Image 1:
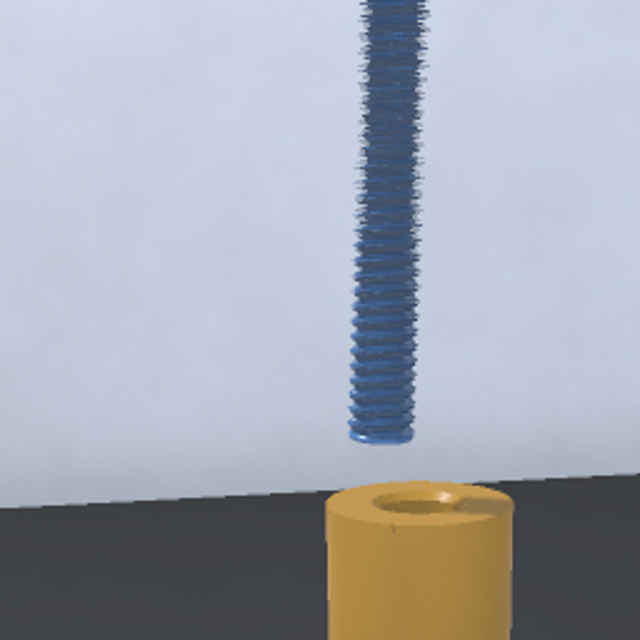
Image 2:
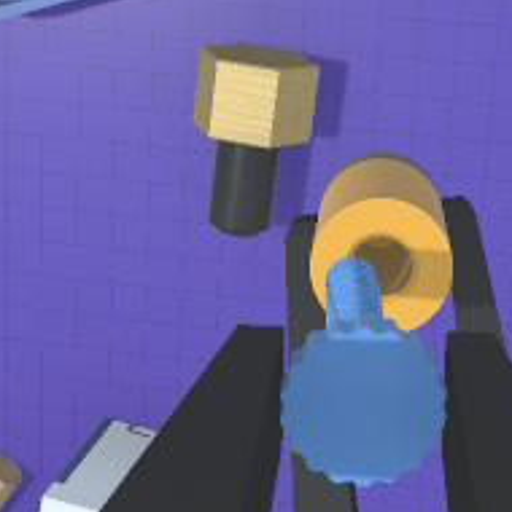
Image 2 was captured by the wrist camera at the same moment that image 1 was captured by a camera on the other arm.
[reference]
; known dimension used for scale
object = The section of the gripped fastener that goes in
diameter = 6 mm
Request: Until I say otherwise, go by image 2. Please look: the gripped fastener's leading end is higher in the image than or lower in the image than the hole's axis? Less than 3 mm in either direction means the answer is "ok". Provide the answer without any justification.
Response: ok

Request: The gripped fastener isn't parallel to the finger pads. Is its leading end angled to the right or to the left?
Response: left

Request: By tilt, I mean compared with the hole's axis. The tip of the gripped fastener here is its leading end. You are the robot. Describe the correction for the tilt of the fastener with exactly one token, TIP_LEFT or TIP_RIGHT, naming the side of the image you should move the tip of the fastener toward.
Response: TIP_RIGHT

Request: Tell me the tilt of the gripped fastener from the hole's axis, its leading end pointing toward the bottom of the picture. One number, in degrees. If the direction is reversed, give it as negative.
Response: -1.0

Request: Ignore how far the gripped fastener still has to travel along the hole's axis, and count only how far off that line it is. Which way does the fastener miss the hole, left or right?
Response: left

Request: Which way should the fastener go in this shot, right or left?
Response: It should go right.

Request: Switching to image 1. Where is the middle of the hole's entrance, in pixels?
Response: [419, 501]

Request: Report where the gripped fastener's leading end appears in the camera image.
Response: [380, 438]

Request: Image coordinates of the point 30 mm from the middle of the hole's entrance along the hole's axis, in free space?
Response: [419, 146]

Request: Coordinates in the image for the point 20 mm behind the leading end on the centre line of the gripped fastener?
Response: [388, 201]

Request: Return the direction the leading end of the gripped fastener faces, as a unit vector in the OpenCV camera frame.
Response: [-0.04, 0.94, 0.33]

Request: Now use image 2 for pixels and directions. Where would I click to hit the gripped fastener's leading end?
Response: [351, 280]

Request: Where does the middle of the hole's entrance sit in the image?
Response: [381, 268]

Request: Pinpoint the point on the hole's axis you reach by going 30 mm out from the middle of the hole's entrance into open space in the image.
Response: [382, 341]

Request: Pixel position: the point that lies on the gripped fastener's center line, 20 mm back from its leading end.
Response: [356, 333]

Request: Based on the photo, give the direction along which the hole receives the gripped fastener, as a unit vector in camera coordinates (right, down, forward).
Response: [0.01, -0.20, 0.98]

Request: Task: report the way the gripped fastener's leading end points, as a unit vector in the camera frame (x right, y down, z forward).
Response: [-0.03, -0.22, 0.98]

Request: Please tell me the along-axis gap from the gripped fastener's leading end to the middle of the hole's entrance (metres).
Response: 0.0057

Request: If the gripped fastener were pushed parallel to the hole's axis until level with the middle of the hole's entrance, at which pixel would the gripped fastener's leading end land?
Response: [352, 268]

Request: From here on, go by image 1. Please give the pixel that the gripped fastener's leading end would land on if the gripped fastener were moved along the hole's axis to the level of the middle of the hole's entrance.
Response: [381, 501]

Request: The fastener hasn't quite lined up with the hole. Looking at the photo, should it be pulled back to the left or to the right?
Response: It should be pulled back to the right.

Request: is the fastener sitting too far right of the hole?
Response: no

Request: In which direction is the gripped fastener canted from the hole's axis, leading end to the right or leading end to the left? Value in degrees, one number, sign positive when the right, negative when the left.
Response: -2.4
